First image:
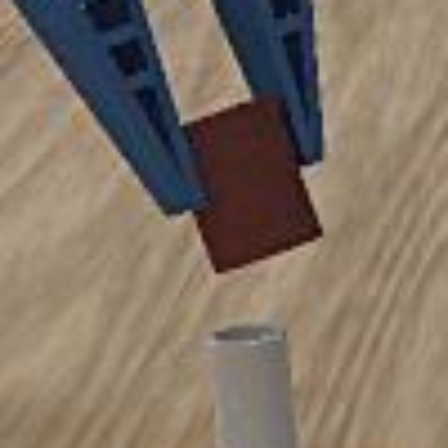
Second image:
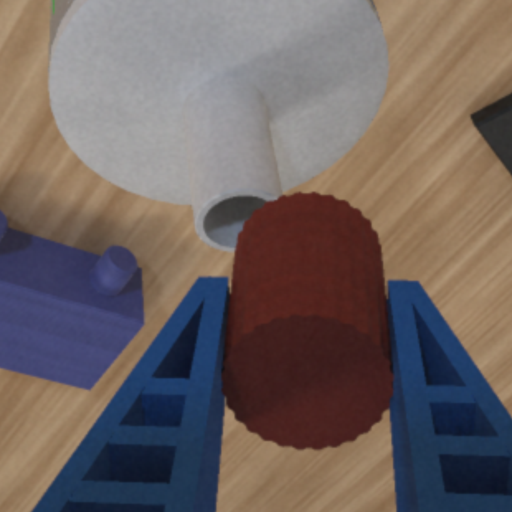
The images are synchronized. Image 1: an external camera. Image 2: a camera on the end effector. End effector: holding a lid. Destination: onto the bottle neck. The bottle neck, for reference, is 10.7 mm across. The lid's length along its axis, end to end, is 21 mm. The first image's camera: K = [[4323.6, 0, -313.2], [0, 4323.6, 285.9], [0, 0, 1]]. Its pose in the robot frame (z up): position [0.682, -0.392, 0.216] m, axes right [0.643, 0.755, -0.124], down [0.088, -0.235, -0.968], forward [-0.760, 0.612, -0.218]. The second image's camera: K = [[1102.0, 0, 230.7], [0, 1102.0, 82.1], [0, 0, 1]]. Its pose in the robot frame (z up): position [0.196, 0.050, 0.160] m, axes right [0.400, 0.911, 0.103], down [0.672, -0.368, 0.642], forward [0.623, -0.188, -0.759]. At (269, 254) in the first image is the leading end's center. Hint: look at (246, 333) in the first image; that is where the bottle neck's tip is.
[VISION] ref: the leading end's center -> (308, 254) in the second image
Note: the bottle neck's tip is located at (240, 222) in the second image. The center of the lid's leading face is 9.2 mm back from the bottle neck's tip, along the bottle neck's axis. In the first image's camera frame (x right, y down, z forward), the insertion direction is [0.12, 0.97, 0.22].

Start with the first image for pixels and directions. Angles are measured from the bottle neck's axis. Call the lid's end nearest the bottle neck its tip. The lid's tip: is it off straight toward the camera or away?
Toward, by 10°.

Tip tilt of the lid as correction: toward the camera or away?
As correction, the tip should be tilted 10° away from the camera.

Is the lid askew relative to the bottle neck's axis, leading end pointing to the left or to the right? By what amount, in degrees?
right, 15°

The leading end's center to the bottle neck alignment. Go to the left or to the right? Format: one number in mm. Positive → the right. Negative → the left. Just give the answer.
-4.1

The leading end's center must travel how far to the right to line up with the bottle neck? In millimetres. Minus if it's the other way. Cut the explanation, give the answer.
-4.1

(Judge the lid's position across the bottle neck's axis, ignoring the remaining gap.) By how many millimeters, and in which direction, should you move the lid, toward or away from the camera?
6.3 mm toward the camera
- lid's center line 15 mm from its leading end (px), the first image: (231, 151)
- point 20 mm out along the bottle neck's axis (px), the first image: (232, 189)
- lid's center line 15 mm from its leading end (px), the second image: (307, 344)
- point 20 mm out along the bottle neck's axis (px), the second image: (262, 367)
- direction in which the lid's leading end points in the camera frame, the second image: [0.07, -0.43, 0.90]
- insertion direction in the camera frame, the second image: [-0.10, -0.64, 0.76]
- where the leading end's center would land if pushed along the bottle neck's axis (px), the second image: (295, 192)
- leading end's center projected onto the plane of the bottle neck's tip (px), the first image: (276, 319)
